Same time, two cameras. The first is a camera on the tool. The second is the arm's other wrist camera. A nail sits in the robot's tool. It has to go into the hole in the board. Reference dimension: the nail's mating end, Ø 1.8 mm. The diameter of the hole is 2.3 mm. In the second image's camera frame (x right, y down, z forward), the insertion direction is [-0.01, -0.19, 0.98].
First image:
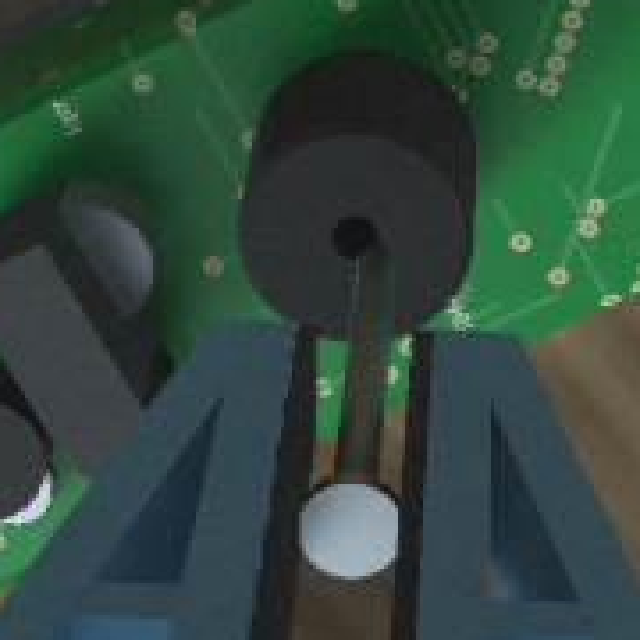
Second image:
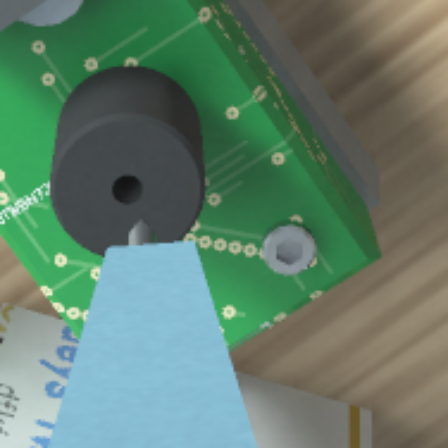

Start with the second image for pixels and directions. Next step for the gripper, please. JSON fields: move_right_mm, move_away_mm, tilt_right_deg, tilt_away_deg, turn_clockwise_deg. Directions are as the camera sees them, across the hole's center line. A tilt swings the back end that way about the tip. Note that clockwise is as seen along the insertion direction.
{"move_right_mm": -1.1, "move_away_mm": -1.2, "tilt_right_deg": -1, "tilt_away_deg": 0, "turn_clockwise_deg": 0}
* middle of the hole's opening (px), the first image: (355, 238)
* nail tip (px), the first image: (379, 242)
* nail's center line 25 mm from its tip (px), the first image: (355, 480)
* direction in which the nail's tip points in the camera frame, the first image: [0.03, -0.35, 0.94]
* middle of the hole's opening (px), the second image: (127, 189)
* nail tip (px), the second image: (142, 220)
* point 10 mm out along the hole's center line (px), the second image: (125, 249)
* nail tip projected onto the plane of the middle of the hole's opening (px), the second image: (142, 205)
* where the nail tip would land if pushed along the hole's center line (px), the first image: (381, 220)
